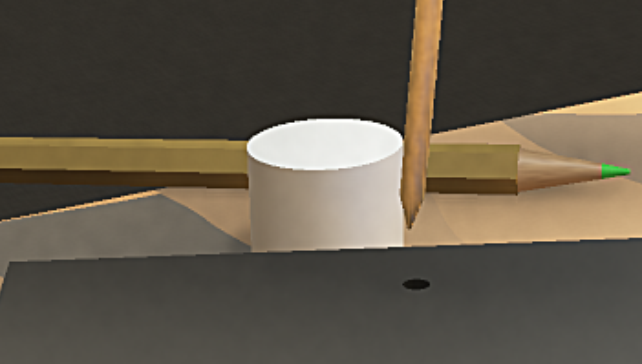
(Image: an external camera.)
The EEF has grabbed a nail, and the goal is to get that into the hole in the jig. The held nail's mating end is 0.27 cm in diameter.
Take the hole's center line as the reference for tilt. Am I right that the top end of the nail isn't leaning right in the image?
No

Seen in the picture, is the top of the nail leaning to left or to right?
right

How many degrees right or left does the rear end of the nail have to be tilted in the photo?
5° left.

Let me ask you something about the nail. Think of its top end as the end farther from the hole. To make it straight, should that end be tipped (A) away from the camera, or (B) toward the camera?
A

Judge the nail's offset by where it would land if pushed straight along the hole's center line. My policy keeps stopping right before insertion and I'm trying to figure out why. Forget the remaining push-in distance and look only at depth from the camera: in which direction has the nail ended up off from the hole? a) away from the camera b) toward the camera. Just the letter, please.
b

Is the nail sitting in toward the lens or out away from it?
in

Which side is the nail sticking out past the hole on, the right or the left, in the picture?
left

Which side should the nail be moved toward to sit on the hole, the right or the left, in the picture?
right

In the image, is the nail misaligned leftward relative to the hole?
Yes
